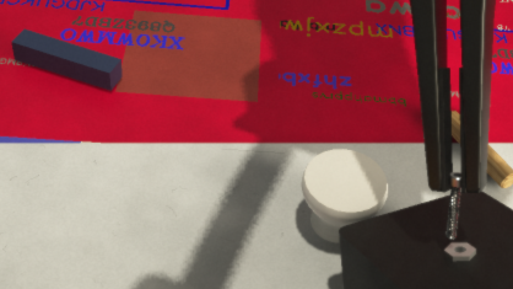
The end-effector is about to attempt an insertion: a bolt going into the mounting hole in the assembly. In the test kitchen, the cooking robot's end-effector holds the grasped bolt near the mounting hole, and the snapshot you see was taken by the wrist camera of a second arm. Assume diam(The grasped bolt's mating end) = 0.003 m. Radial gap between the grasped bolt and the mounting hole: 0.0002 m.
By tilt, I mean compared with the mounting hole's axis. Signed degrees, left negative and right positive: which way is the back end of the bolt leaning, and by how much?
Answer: +7°
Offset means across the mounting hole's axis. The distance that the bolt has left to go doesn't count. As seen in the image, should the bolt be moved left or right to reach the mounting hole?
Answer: Right
